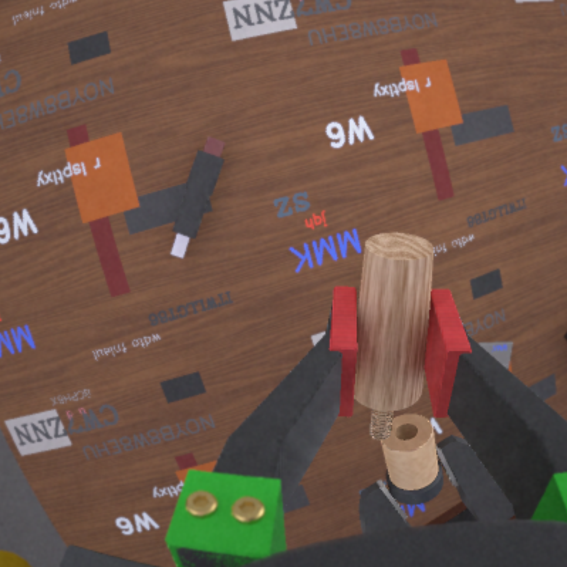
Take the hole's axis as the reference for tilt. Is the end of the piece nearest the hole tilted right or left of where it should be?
left

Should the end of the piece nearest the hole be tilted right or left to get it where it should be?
right

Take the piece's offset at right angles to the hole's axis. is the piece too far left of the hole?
yes
